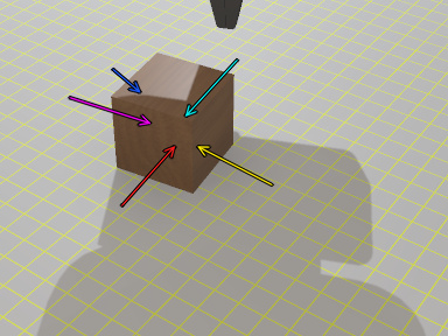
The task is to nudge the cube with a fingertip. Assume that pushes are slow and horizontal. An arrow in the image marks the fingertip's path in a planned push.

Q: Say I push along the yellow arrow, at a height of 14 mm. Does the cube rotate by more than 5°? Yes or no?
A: No

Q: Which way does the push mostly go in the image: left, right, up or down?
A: left

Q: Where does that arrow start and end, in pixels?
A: From [271, 184] to [198, 147]
